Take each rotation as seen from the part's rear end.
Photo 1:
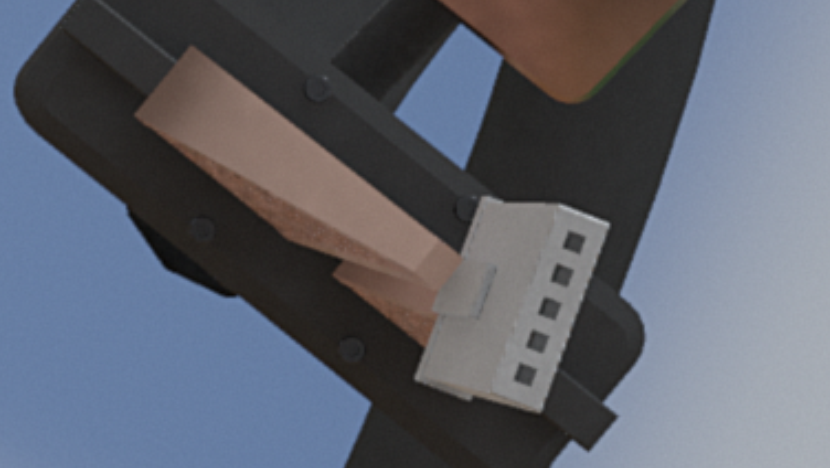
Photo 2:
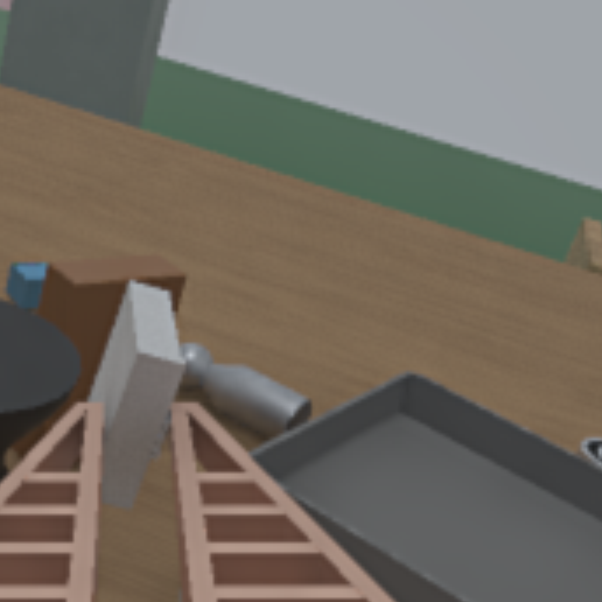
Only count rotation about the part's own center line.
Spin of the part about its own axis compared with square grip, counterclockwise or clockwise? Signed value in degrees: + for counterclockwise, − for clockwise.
-18

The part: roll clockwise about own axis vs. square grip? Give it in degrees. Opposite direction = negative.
18
